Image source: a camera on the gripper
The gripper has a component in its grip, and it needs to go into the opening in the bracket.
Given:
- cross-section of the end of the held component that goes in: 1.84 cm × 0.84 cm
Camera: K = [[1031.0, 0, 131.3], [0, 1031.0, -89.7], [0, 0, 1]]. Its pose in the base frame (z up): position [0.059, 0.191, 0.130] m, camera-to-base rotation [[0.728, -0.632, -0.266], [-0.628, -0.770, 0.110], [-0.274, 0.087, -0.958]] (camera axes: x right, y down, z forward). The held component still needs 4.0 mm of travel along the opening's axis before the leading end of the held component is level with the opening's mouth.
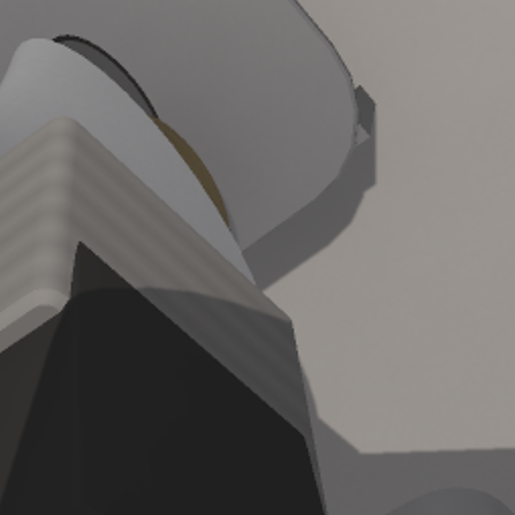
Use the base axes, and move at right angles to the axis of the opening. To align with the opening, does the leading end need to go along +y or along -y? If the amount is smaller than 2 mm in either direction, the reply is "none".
+y
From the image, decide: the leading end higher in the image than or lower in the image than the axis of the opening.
lower
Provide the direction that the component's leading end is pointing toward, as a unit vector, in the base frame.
[-0.08, -0.09, -0.99]
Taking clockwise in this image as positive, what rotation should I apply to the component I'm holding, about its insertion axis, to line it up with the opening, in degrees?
-2°
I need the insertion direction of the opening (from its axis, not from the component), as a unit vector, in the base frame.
[0.00, 0.00, -1.00]
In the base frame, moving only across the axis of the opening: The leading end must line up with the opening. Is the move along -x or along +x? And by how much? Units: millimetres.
-x, 2.9 mm
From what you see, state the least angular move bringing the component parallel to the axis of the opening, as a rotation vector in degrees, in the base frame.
[5, -5, 0]
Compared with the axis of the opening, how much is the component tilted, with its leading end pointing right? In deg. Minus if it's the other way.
0
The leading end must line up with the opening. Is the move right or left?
left
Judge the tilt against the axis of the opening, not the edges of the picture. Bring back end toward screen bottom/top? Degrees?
Toward screen bottom, 7°
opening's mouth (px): x=104, y=107
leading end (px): x=174, y=181
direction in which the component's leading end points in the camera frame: [0.27, 0.03, 0.96]
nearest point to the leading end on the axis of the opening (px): x=94, y=116
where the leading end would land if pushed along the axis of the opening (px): x=183, y=169
